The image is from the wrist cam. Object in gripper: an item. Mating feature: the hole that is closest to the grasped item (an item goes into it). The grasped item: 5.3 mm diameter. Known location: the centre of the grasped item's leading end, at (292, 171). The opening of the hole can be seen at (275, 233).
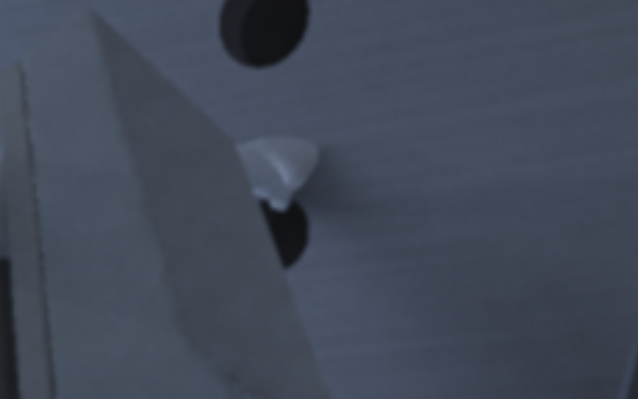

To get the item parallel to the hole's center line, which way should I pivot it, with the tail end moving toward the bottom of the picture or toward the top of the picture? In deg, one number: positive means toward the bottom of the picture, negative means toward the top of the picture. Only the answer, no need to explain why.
-9
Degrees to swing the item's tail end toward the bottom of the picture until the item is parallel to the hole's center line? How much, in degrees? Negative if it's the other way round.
-9
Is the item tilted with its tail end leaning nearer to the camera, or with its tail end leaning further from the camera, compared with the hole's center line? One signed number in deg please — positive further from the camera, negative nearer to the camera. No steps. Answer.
-12
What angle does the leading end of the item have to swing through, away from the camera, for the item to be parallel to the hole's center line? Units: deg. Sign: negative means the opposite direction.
-12
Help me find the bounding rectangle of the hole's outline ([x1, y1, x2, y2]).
[241, 194, 309, 272]
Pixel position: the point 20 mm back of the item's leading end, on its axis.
(192, 182)
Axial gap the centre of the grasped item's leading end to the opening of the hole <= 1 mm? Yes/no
yes
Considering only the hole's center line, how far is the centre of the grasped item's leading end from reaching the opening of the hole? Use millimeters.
0.5 mm
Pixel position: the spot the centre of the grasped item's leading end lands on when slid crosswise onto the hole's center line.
(272, 232)
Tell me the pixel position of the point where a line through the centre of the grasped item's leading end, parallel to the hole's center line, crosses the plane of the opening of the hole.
(295, 172)
